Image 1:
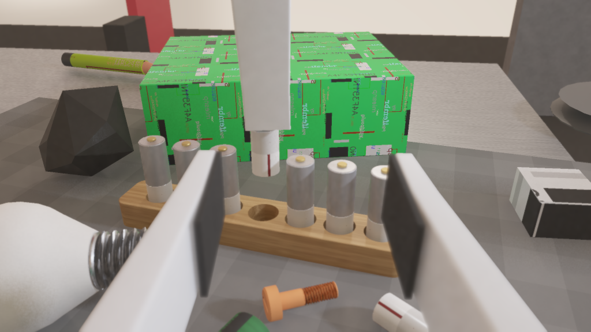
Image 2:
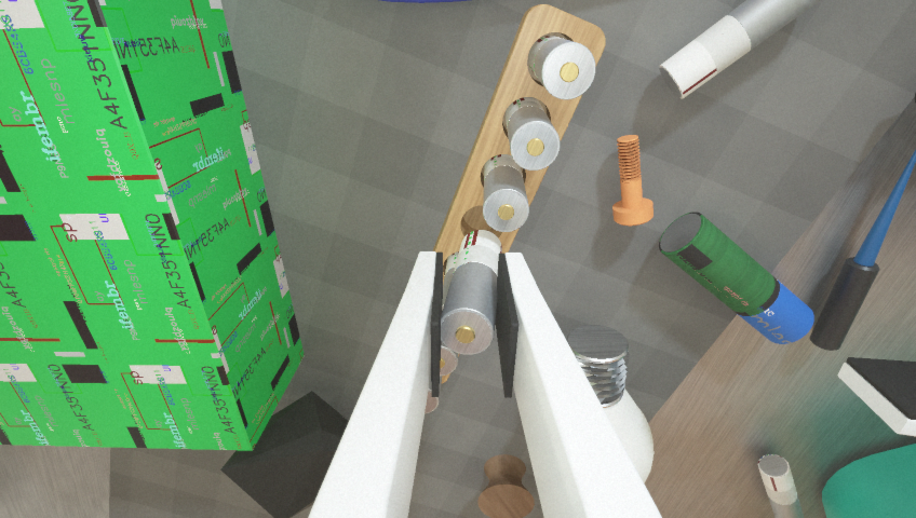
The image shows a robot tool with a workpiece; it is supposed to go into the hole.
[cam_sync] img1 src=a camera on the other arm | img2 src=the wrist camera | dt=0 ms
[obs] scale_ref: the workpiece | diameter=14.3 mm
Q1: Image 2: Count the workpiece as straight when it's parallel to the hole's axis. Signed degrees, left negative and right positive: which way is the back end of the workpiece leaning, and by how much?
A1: -4°

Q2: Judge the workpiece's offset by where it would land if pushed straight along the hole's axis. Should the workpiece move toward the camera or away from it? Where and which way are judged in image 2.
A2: away
